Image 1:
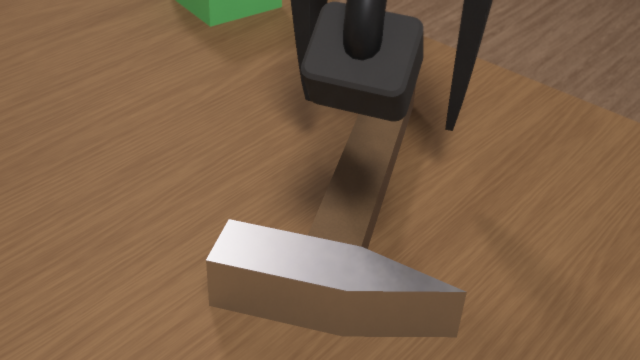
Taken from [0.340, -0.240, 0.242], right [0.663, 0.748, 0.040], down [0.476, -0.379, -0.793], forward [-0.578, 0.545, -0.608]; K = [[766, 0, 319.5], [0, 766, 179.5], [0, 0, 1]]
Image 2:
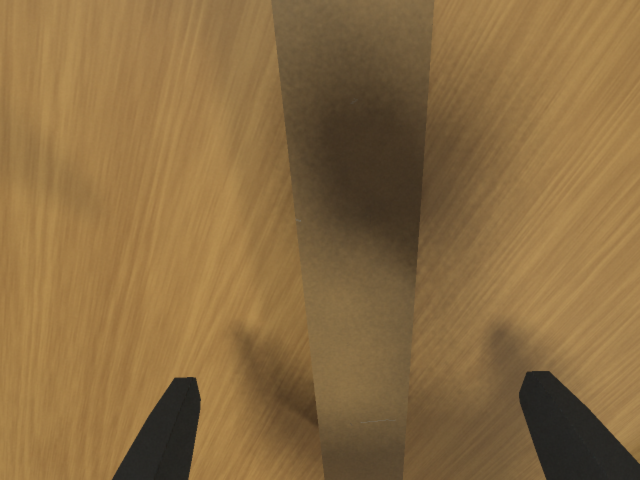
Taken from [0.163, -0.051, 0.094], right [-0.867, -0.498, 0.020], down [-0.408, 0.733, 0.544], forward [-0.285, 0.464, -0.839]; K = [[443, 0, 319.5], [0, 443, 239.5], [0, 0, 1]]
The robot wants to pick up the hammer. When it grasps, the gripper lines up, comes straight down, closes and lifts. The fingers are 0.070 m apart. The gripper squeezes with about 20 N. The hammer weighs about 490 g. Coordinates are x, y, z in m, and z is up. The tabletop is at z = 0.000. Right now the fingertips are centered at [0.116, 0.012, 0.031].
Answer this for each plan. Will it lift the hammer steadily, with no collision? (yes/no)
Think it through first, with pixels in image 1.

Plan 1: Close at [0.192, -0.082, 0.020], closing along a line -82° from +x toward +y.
Open fingertips: [287, 344] and [398, 250]
Their height above the table: 0.020 m
Way in: clear.
The fingers overlap it by 0.006 m from their tips.
Width at the pads: 0.028 m
Once gripped, the pads press on it about 10° from head-on.
Weight: about 490 g
Center of mass: [319, 269], 0.022 m horizontally from the middle of where it's gripped
The pads can hold that.
Answer: yes
